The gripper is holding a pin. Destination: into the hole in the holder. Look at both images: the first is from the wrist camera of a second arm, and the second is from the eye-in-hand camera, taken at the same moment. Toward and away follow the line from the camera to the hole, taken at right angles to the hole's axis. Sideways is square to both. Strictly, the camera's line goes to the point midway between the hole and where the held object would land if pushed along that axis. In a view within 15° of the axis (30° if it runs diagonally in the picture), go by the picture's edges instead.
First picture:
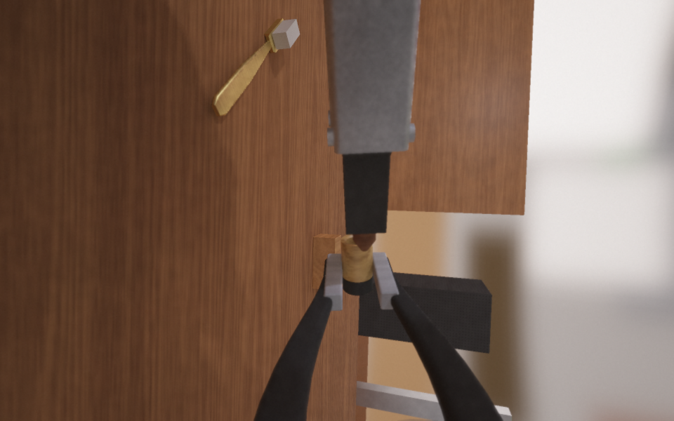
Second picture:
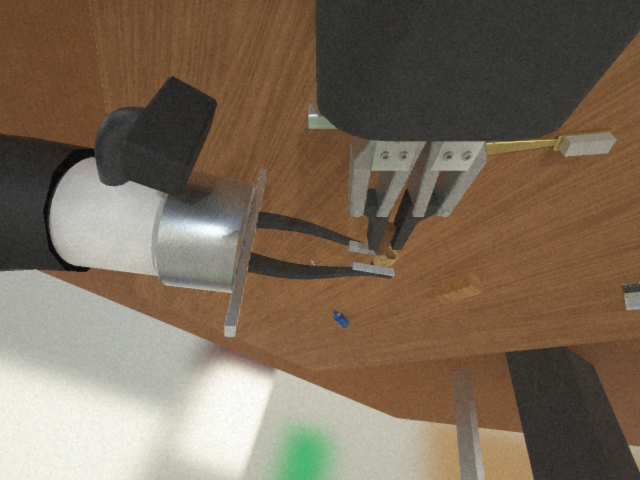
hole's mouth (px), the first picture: (356, 239)
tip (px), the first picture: (364, 249)
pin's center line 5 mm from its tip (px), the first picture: (364, 239)
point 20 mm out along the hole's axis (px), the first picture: (355, 195)
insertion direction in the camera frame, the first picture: [0.04, 0.95, 0.31]
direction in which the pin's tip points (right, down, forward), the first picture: [0.05, 0.86, 0.51]
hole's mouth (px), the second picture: (390, 253)
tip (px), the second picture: (378, 254)
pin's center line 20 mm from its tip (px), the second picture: (384, 238)
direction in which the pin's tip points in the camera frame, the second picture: [-0.04, 0.59, 0.80]
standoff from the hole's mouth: 0.4 mm
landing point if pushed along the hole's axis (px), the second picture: (378, 254)
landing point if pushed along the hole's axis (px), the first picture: (364, 250)

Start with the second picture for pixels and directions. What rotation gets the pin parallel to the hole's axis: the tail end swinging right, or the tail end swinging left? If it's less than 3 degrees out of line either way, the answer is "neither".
right

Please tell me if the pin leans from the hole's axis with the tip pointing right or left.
right

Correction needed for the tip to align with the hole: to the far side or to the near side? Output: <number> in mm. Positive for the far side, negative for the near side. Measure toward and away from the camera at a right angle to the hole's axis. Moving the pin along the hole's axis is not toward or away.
9.2

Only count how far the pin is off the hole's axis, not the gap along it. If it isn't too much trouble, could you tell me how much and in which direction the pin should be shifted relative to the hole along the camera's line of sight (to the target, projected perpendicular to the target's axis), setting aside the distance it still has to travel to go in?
9.2 mm away from the camera

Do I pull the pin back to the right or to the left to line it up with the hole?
right

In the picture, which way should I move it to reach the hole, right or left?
right
